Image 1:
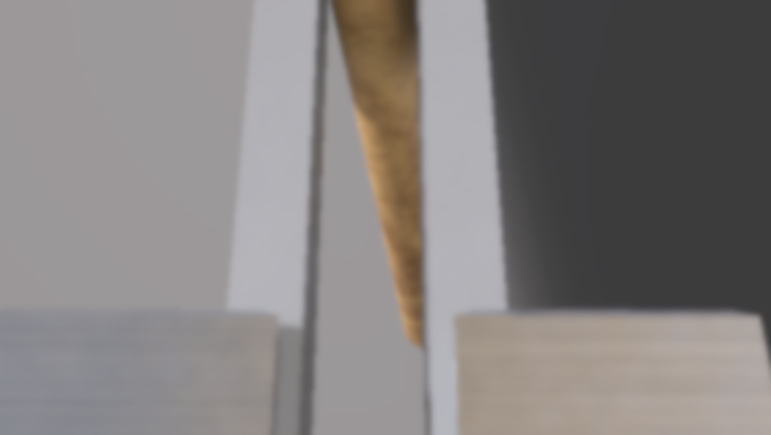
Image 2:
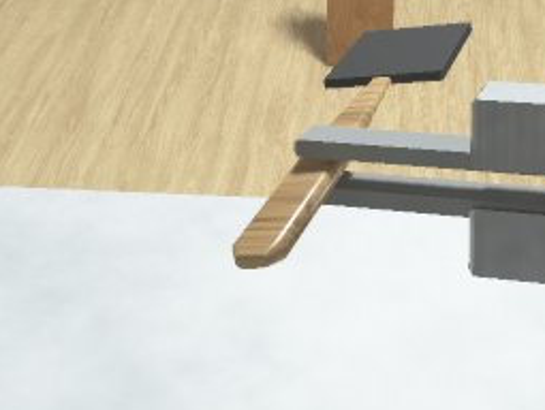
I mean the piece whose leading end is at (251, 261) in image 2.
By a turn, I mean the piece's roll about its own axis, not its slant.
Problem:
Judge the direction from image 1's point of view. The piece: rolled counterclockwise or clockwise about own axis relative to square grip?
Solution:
Clockwise

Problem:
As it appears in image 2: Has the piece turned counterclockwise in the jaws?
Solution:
Yes

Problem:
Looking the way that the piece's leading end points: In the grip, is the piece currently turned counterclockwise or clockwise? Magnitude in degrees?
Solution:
8° clockwise

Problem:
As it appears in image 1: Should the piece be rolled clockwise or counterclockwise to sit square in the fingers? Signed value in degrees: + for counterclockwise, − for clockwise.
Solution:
8
